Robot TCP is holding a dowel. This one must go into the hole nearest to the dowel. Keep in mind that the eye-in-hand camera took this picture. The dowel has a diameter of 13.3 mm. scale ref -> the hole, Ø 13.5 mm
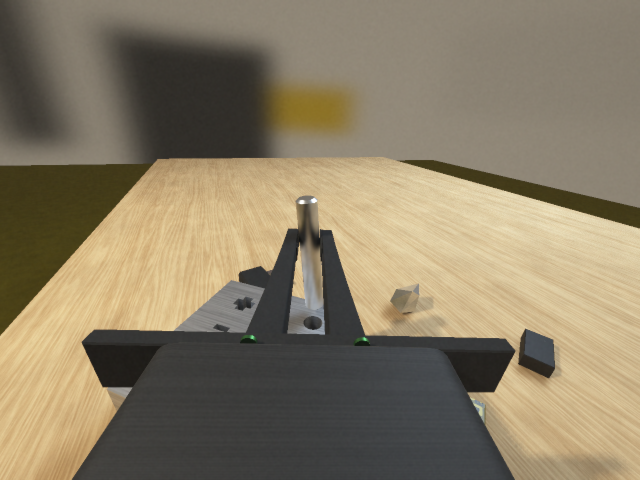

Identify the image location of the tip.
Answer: [314, 305]
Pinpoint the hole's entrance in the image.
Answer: [312, 322]
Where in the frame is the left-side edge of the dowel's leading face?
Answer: [307, 305]
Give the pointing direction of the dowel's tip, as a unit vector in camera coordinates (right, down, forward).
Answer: [0.05, 0.90, 0.43]
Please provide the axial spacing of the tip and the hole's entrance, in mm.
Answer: 8.0 mm
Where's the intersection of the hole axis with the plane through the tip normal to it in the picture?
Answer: [313, 314]
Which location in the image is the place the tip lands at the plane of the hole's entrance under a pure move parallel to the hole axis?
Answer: [314, 313]
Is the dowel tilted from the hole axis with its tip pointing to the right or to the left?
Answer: right
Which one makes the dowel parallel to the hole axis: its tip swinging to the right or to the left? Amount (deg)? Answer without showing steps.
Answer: left, 6°
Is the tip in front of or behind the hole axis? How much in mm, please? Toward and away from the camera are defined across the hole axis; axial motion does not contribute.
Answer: behind, 9.4 mm
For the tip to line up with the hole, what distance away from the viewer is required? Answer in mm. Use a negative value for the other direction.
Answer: -9.4
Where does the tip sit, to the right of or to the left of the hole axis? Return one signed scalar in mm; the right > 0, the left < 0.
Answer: 0.5
